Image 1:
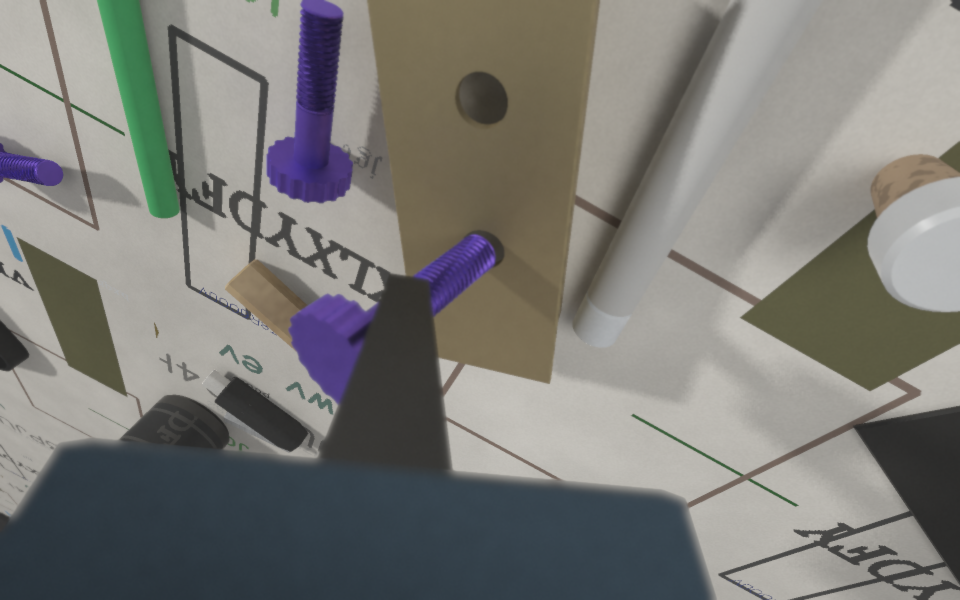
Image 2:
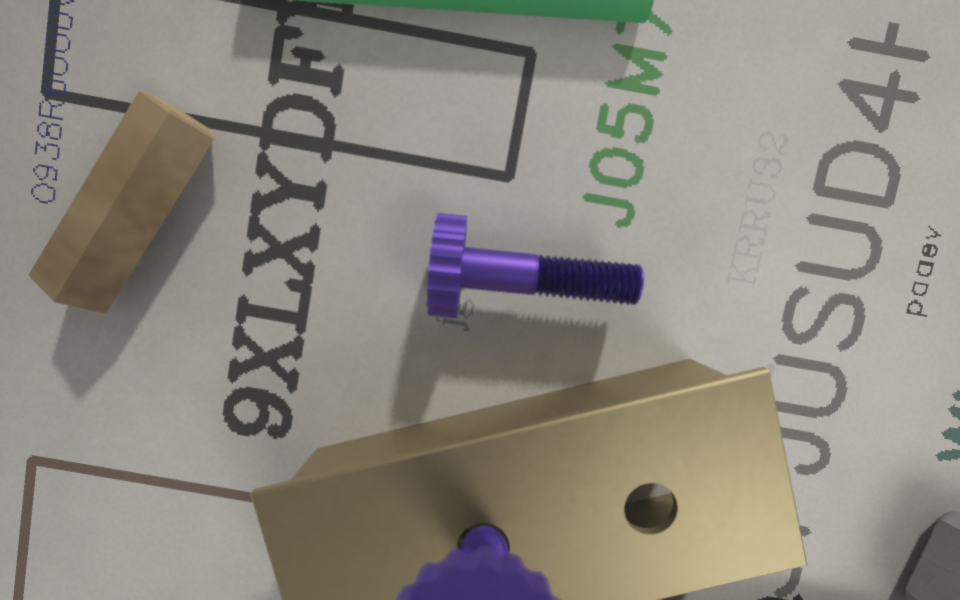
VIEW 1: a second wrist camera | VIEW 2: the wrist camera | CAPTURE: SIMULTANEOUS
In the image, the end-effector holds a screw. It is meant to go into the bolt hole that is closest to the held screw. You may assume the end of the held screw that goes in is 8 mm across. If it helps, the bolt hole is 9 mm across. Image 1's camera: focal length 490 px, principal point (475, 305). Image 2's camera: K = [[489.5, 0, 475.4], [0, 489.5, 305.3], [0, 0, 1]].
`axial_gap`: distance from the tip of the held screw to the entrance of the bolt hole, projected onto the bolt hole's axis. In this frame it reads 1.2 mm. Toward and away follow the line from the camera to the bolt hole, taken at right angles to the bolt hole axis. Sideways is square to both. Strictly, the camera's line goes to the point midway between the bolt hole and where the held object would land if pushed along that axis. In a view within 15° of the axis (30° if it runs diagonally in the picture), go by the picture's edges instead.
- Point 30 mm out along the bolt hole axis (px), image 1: (423, 353)
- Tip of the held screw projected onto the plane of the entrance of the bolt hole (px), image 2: (484, 546)
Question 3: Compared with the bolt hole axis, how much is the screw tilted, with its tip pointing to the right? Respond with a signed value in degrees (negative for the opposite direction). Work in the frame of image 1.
15.5
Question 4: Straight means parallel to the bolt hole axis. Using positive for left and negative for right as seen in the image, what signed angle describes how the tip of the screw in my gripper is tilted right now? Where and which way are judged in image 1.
-15.5°
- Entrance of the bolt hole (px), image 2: (483, 548)
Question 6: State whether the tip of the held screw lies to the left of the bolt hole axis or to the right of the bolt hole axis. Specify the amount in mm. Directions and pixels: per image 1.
Left, 0.3 mm
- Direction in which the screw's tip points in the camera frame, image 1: [0.57, -0.52, 0.64]
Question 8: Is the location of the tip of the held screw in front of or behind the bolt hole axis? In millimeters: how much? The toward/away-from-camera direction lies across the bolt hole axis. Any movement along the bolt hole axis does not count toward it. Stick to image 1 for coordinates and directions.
In front, 0.1 mm
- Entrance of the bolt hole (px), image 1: (482, 249)
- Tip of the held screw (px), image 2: (484, 550)
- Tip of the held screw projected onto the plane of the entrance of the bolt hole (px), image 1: (481, 248)
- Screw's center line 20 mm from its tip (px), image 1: (414, 303)
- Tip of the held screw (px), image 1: (479, 251)
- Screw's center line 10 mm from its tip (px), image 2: (483, 571)
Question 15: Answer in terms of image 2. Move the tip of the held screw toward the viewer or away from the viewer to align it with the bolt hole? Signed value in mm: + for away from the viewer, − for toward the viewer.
0.3
